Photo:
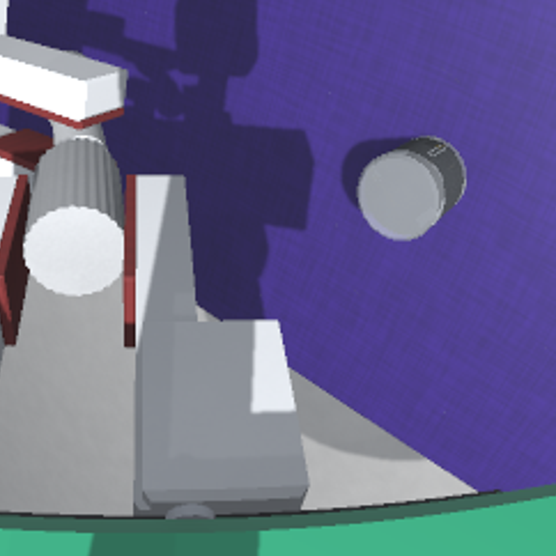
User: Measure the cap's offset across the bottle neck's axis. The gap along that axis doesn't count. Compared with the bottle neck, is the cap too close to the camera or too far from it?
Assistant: Too far
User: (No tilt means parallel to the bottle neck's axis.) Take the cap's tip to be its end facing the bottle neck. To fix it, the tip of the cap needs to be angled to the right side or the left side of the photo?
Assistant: It needs to be angled to the left side.
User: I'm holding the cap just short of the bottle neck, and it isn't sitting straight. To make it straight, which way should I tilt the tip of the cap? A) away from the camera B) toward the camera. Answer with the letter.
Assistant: B
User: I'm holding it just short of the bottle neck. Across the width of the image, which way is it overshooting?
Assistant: To the left.
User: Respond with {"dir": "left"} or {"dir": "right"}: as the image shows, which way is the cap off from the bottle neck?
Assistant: {"dir": "left"}
